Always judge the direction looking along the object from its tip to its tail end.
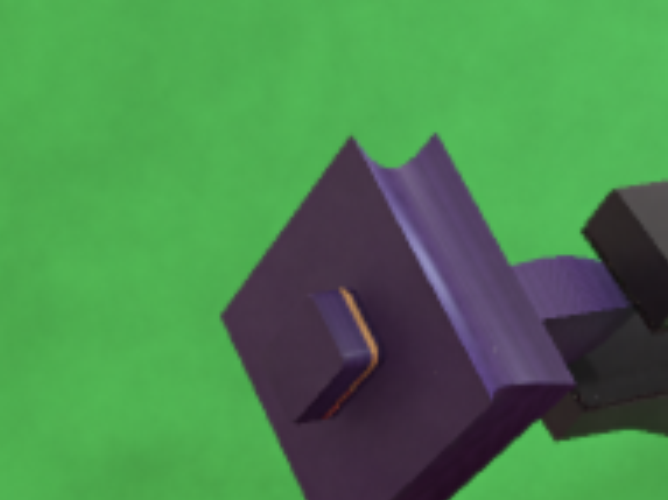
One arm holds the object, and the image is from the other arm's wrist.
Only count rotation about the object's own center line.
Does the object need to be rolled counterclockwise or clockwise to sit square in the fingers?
counterclockwise
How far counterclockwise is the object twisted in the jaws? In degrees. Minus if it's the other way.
-6
